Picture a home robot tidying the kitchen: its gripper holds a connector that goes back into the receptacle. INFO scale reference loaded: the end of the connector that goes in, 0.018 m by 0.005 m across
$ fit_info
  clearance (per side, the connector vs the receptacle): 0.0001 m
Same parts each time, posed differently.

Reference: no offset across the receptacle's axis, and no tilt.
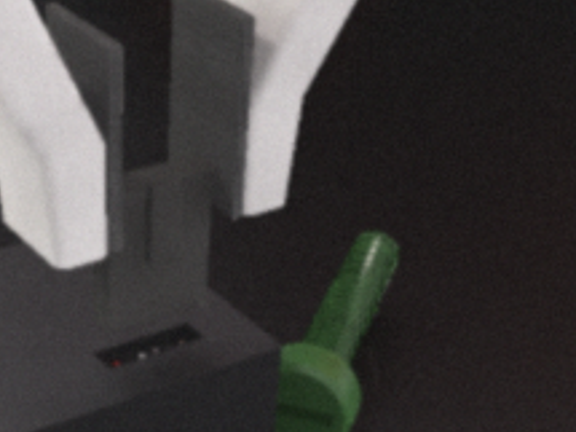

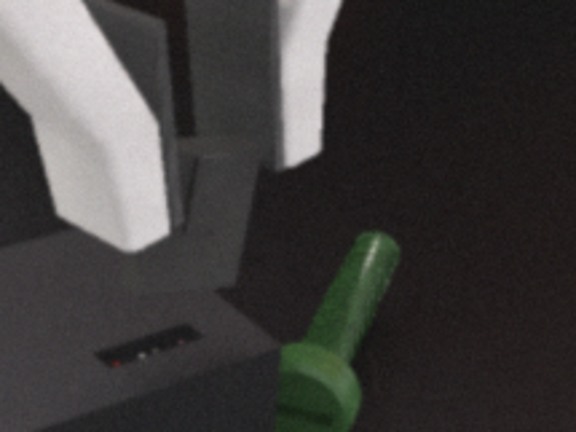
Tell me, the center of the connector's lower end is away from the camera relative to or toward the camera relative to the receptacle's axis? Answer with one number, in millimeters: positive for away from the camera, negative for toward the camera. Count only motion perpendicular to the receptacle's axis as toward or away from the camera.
2.9
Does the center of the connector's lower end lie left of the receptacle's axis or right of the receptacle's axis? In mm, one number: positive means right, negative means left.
4.4
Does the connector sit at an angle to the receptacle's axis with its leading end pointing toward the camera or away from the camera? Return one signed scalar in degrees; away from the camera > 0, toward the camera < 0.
-3
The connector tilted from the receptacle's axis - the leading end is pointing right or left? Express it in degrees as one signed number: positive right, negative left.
-7
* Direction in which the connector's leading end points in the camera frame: [-0.14, 0.81, 0.57]

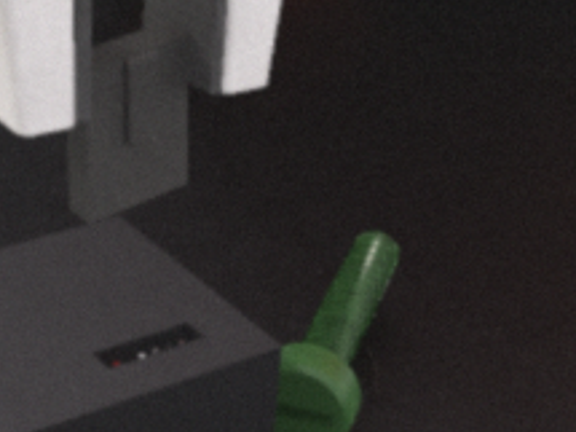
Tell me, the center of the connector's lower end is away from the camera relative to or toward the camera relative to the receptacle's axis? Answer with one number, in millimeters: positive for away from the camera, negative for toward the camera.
-3.1
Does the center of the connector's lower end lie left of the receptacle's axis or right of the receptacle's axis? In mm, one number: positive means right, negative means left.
-3.5
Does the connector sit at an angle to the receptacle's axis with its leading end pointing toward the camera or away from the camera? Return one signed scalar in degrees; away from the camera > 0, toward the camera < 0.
3
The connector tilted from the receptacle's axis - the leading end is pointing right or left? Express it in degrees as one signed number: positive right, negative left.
1
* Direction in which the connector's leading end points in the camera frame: [0.01, 0.76, 0.65]
